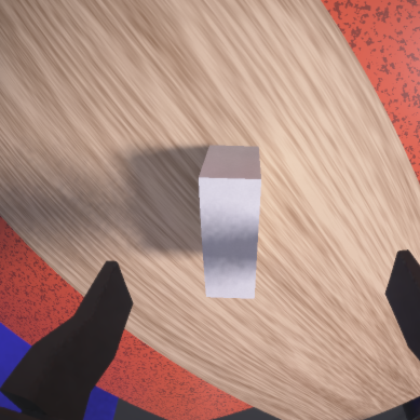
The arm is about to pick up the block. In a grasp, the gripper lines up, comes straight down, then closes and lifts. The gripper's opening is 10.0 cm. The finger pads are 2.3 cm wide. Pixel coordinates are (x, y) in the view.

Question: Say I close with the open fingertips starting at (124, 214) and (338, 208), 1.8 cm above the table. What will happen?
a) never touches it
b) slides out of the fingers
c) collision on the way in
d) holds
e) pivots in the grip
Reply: d
